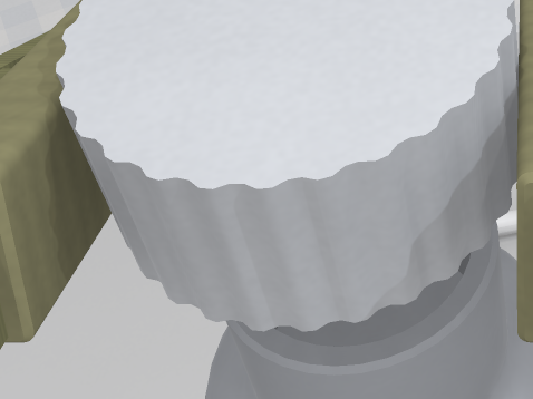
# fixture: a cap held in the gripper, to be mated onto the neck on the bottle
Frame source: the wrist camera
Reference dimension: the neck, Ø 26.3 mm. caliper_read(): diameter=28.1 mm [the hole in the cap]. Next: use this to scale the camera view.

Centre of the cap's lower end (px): (325, 156)
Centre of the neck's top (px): (357, 243)
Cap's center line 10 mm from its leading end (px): (304, 71)
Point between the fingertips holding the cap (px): (342, 55)
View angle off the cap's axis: 44°
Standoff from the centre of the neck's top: 12.8 mm
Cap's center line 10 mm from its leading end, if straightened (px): (304, 71)
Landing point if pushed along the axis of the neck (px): (348, 248)
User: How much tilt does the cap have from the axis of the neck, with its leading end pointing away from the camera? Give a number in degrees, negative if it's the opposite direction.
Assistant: 0
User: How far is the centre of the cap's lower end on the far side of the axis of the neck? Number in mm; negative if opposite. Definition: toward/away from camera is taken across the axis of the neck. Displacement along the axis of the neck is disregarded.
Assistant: -0.3
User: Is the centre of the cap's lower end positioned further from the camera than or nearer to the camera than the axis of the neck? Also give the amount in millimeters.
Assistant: 0.3 mm nearer
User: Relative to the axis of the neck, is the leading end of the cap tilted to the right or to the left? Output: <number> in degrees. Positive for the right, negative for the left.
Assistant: 0
